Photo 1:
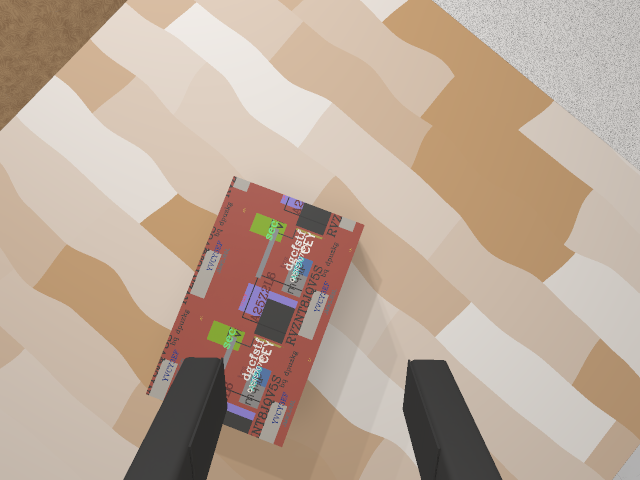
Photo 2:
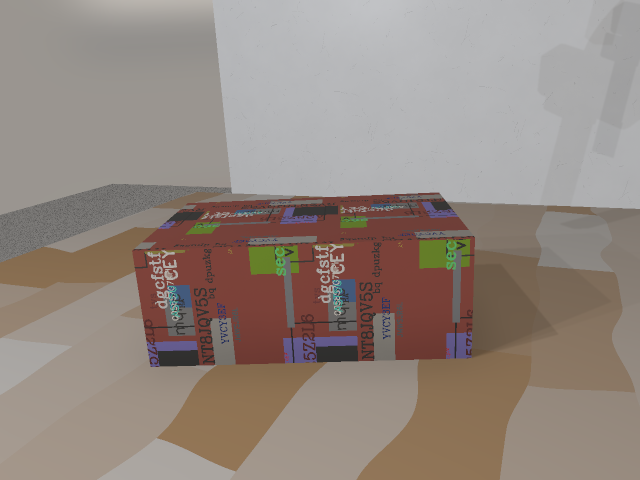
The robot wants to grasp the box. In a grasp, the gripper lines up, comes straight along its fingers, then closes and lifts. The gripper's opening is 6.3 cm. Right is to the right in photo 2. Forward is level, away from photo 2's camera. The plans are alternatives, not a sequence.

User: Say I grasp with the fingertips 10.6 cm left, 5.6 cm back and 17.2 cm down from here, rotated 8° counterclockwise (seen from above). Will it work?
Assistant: No.

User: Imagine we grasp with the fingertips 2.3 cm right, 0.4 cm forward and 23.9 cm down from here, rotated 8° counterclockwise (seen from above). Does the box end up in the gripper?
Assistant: No

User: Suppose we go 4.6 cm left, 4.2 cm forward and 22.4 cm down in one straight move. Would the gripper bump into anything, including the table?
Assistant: Yes.

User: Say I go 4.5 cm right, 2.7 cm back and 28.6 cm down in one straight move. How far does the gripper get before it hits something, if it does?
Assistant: About 19.7 cm

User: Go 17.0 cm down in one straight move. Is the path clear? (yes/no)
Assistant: yes
